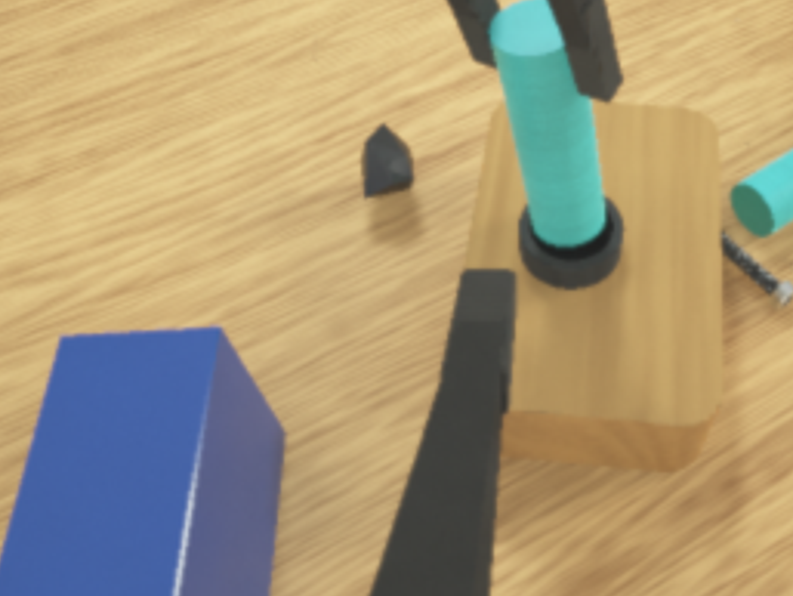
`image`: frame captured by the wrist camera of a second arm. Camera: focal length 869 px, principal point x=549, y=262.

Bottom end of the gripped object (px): x=568, y=217
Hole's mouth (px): x=571, y=225
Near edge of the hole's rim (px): x=569, y=260
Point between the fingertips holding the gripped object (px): x=546, y=71
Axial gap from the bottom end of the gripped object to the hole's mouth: 3.2 mm
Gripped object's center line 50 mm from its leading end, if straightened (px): x=574, y=84
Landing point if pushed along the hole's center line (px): x=568, y=224
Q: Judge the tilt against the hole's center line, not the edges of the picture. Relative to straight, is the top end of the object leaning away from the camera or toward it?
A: It leans 4 degrees away from the camera.
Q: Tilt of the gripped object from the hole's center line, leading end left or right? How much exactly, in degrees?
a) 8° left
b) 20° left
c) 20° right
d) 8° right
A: d
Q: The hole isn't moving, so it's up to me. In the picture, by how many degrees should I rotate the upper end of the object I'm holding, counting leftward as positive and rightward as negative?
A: -8°
